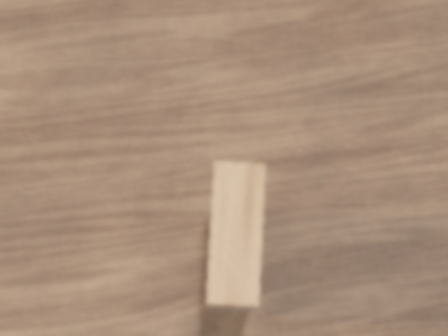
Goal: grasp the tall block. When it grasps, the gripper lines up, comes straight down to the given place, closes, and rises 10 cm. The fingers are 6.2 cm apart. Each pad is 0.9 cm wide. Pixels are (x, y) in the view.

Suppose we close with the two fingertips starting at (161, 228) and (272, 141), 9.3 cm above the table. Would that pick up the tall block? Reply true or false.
false
